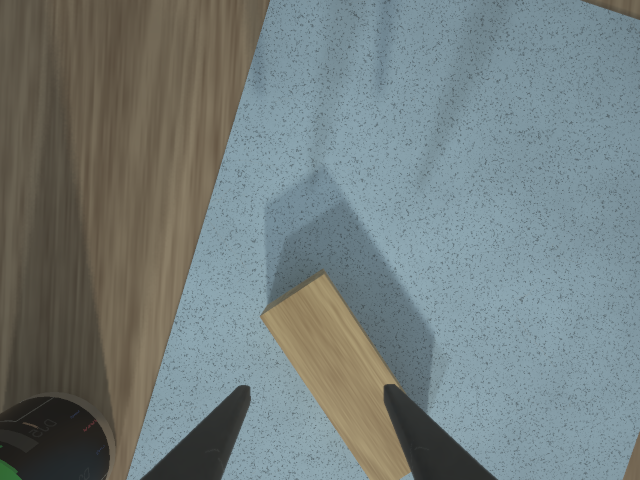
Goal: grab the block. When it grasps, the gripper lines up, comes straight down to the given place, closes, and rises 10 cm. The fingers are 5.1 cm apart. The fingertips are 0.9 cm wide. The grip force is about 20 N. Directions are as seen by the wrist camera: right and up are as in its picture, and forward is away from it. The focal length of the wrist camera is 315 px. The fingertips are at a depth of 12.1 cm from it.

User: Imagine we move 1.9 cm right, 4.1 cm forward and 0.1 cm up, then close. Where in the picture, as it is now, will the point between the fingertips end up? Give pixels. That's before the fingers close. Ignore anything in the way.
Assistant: (353, 354)

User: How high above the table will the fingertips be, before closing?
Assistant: 1.2 cm

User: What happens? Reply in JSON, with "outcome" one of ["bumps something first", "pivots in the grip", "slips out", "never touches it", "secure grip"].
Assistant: {"outcome": "bumps something first"}

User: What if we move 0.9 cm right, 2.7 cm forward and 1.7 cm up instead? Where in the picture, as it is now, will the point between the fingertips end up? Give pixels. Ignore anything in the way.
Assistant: (335, 330)

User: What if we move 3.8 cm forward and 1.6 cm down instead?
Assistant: (318, 388)

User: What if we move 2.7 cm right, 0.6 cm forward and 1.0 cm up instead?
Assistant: (384, 361)

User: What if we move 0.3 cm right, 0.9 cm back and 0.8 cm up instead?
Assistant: (324, 385)
